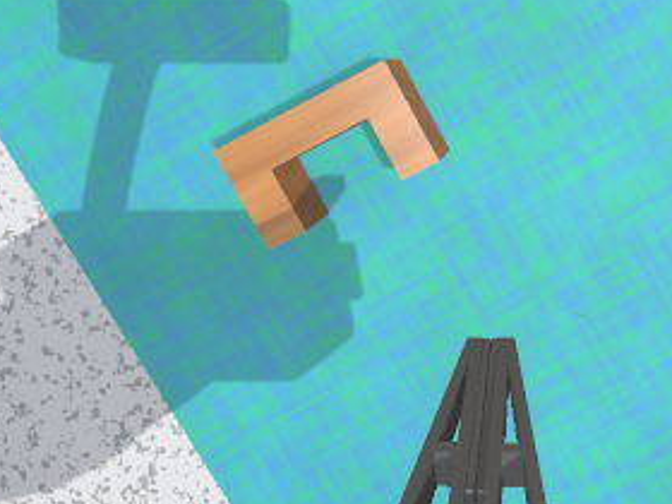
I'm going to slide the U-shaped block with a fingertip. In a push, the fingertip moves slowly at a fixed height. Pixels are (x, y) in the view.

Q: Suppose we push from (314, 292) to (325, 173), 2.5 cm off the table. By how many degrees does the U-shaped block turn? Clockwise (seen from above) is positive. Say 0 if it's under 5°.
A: 0
